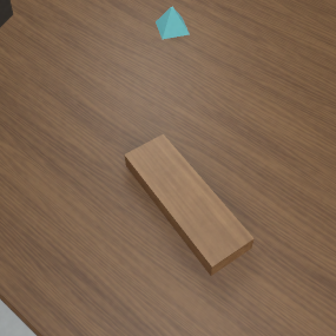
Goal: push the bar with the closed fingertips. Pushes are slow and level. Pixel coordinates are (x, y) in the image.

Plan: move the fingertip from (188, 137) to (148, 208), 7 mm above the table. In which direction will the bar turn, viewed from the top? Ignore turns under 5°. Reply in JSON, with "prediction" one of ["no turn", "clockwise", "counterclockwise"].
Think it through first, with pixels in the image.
In the image, it goes mostly down.
The center of mass is at (185, 199).
The push's line passes left of the center of mass.
Pushing down, left of the center of mass, turns it counterclockwise.
Answer: {"prediction": "counterclockwise"}
